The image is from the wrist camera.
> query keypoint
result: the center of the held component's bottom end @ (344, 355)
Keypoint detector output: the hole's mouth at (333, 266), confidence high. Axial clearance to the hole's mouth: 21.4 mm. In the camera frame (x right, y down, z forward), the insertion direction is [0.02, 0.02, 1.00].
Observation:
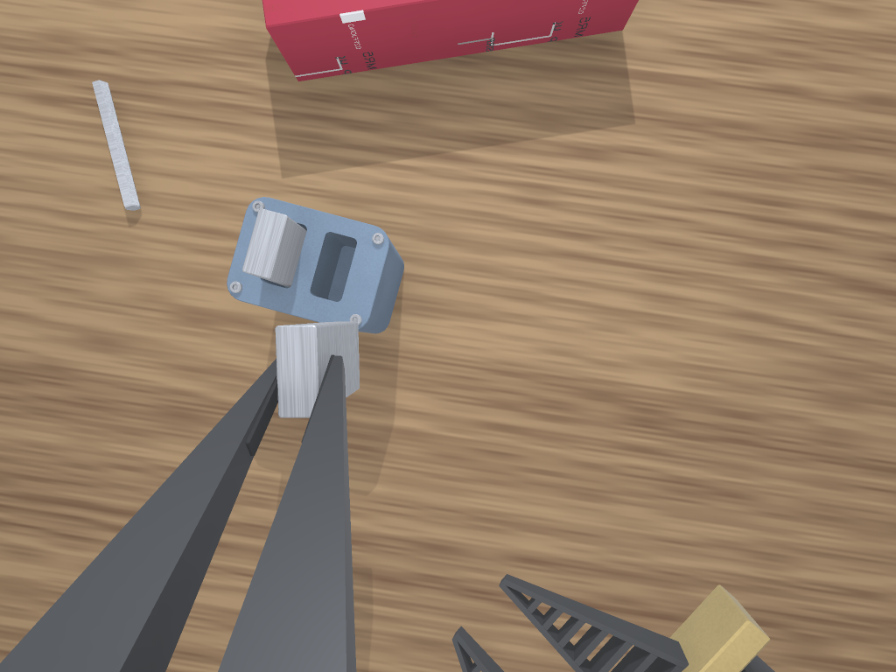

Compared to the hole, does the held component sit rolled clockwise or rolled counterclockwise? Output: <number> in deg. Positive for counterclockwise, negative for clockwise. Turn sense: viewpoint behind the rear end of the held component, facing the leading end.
15.9
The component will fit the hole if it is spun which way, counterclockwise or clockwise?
clockwise
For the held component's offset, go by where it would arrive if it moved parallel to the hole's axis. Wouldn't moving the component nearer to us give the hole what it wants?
No
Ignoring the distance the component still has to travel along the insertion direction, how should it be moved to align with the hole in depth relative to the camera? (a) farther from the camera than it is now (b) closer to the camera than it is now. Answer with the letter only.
a
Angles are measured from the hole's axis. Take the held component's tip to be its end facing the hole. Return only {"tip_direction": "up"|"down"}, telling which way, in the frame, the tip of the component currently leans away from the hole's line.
{"tip_direction": "up"}
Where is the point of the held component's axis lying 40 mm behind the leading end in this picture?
(305, 369)
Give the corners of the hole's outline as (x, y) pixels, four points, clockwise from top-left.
(326, 230), (358, 239), (340, 303), (308, 294)
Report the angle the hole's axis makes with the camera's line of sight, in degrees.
18.9 deg
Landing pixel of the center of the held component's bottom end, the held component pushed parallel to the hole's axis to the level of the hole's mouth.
(356, 354)
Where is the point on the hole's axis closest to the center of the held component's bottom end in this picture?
(318, 257)
